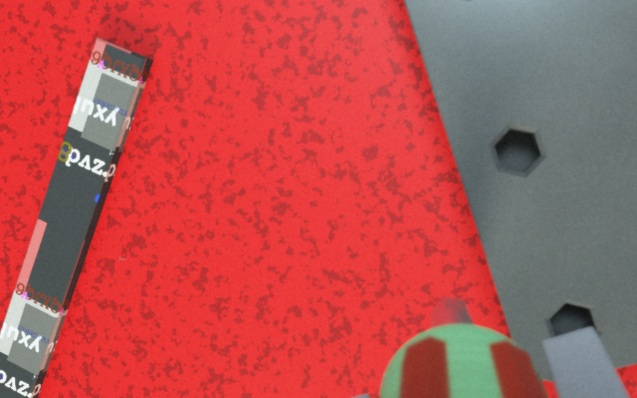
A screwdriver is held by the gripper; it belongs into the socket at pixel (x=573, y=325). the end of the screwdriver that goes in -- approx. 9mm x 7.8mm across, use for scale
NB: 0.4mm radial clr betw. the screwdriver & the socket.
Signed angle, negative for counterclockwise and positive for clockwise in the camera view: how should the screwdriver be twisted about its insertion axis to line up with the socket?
2.5°

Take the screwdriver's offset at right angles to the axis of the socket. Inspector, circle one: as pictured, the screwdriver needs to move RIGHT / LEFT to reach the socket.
Right

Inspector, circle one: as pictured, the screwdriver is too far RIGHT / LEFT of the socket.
Left

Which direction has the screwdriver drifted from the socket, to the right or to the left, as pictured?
It has drifted to the left.

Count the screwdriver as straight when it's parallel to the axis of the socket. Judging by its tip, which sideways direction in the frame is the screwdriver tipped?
Left

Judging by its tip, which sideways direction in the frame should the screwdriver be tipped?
Right

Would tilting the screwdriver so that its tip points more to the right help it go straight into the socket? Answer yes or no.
yes

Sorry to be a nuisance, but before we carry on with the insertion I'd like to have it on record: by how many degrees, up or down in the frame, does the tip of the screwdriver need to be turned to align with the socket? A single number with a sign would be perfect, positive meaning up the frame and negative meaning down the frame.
-4.9°

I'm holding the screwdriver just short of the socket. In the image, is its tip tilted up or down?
Up

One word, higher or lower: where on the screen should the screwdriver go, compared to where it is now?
lower
